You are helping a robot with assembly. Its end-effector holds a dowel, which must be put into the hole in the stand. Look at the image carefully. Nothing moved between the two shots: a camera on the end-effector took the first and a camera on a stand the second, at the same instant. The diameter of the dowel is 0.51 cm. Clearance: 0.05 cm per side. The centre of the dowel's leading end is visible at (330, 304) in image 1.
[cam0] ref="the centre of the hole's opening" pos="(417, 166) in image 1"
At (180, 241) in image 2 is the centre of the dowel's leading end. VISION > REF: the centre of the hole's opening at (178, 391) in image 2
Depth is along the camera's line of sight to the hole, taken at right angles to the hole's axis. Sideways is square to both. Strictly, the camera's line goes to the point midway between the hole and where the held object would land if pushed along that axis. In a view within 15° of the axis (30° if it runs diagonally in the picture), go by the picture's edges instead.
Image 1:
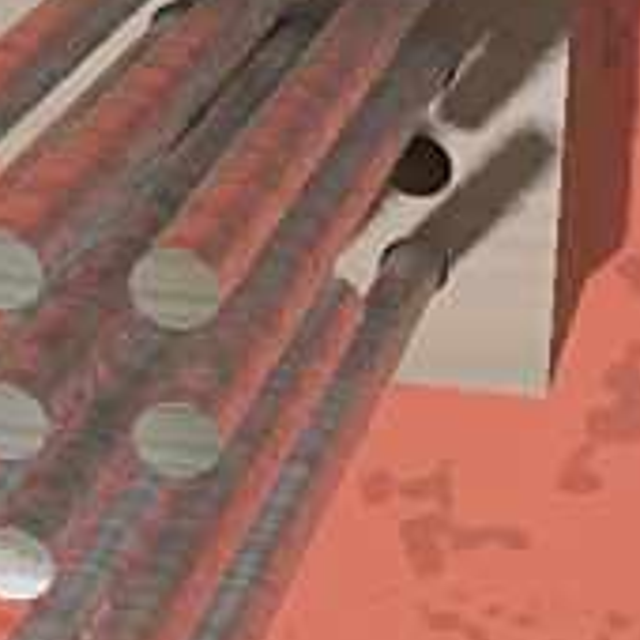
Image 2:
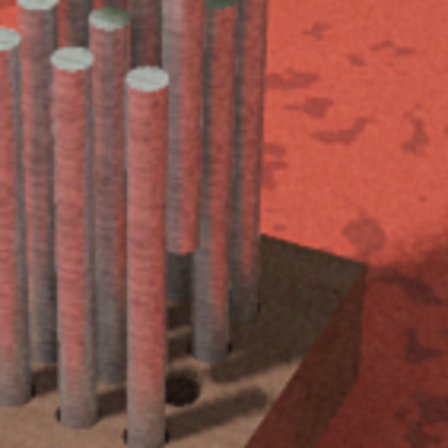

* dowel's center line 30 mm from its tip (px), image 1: (188, 549)
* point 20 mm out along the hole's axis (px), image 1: (353, 277)
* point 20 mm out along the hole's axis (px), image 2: (179, 276)
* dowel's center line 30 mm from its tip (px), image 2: (183, 49)
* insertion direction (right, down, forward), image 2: [0.02, 0.81, 0.59]
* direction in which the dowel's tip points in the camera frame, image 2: [0.02, 0.81, 0.59]
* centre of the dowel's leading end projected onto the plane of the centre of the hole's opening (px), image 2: (178, 388)
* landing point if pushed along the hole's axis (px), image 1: (414, 159)
